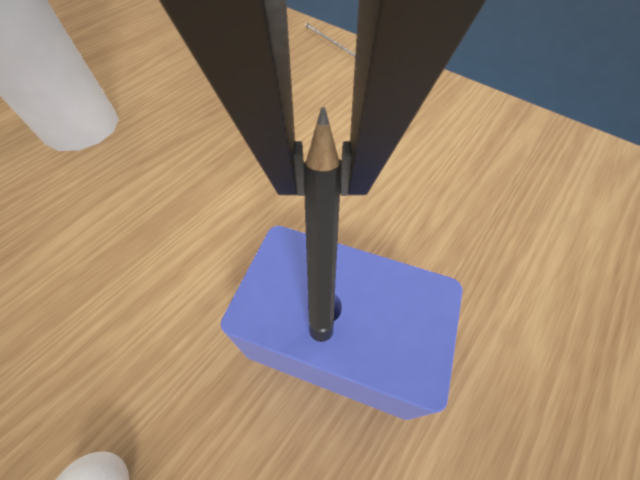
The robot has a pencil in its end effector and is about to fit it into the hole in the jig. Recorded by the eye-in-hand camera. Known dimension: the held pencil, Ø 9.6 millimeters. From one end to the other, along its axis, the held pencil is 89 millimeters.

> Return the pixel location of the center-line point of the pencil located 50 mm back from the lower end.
(322, 240)
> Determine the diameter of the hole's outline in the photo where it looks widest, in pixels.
34 px
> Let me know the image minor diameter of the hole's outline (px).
33 px
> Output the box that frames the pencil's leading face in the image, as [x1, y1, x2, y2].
[311, 323, 330, 340]
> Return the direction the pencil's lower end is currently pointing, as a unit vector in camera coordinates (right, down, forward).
[-0.01, 0.74, 0.67]
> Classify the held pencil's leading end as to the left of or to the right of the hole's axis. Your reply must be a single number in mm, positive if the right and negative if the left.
-1
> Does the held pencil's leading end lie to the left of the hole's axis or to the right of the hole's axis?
left
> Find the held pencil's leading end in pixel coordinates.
(321, 332)
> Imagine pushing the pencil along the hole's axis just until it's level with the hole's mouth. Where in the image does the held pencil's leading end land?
(321, 333)
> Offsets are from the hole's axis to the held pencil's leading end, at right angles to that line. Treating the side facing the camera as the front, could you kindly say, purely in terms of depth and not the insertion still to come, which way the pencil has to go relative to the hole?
Toward the back
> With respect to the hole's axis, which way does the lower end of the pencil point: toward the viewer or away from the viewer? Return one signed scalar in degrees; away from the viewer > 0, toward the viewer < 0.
-16
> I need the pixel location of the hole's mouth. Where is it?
(324, 307)
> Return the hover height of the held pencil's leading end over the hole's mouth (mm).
1 mm
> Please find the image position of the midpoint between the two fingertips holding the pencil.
(322, 189)
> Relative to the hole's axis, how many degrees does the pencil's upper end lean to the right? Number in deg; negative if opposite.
0
